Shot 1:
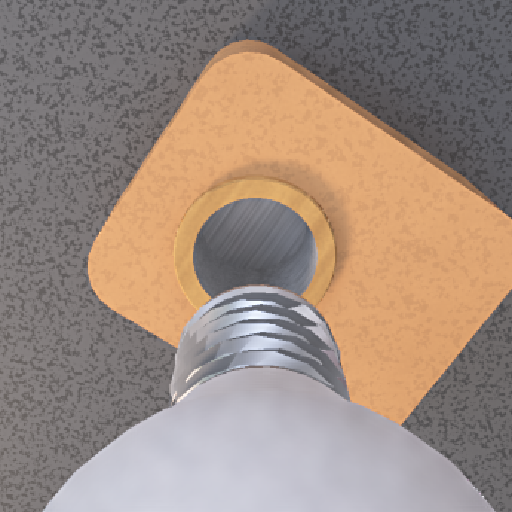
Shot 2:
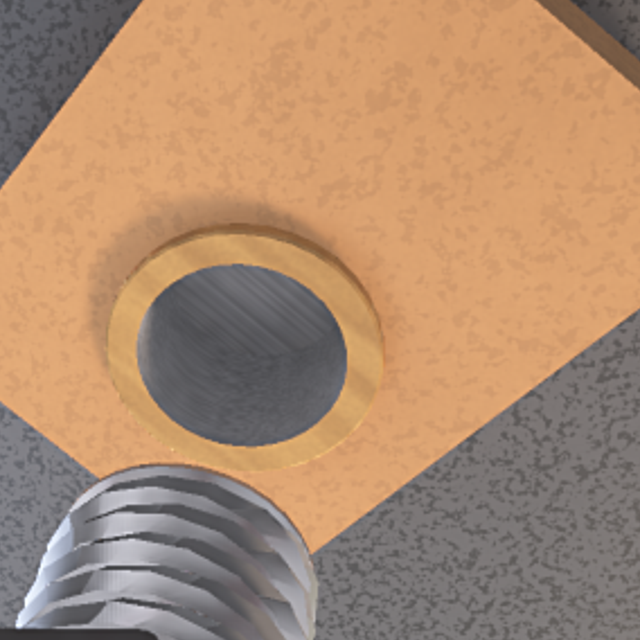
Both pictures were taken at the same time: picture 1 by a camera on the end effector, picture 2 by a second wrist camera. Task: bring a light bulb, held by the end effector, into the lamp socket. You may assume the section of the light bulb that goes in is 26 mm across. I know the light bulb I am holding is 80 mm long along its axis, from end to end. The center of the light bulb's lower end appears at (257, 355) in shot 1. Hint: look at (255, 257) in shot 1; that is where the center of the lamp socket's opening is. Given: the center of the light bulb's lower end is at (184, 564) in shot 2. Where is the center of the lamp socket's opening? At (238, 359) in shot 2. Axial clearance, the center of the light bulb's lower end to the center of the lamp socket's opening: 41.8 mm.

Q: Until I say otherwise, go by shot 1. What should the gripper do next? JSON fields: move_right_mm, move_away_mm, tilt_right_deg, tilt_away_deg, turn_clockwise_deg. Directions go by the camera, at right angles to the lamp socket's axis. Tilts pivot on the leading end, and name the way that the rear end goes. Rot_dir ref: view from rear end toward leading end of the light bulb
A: {"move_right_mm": 0.1, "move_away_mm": 0.1, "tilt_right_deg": 0, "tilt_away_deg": 0, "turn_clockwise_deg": 0}
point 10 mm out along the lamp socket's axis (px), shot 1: (255, 276)
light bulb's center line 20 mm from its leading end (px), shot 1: (260, 432)
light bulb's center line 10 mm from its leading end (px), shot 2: (165, 634)
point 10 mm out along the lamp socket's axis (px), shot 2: (228, 398)
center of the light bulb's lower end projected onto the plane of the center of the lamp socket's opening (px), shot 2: (238, 360)
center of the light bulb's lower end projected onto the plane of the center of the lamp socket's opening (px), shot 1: (254, 257)
